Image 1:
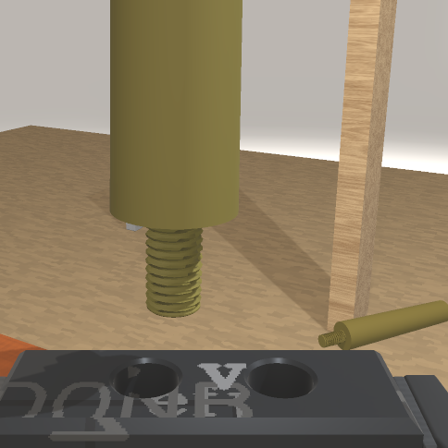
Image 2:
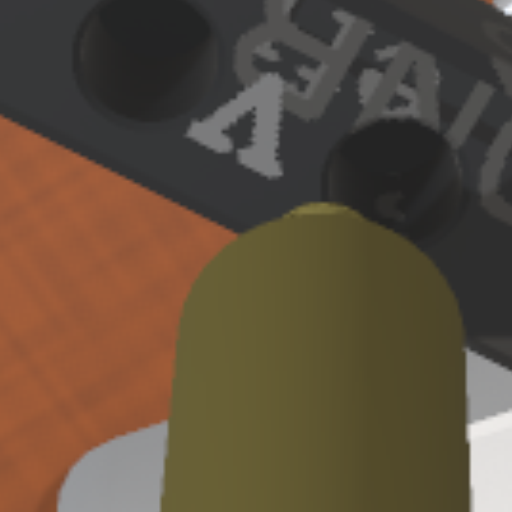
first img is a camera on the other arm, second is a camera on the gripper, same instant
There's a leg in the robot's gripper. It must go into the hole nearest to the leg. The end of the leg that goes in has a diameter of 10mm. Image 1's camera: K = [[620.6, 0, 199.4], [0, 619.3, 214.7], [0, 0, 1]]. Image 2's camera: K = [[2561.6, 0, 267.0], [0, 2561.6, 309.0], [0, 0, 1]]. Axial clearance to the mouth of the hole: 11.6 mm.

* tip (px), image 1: (173, 306)
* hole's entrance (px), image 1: (145, 376)
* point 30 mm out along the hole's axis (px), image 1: (141, 215)
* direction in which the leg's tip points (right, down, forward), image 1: [-0.02, 0.96, 0.29]
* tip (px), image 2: (323, 255)
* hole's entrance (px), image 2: (395, 185)
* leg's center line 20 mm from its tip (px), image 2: (320, 358)
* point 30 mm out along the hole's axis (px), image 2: (411, 329)
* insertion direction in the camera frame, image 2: [0.01, -0.40, 0.91]
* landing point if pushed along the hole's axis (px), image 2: (321, 203)
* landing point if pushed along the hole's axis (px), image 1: (174, 363)
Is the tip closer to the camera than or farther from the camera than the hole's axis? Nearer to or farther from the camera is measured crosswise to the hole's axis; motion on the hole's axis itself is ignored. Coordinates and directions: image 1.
farther
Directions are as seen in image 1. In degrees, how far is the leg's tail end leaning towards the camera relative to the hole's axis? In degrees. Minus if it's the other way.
-1
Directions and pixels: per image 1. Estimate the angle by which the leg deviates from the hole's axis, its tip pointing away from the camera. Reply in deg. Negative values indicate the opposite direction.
-1
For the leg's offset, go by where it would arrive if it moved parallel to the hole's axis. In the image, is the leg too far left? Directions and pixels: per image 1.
No
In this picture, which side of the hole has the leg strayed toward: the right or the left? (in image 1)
It has strayed toward the right.
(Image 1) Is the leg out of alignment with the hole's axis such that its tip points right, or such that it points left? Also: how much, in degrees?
1° left
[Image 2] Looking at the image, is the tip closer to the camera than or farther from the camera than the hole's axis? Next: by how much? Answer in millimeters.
1.1 mm farther
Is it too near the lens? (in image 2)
No
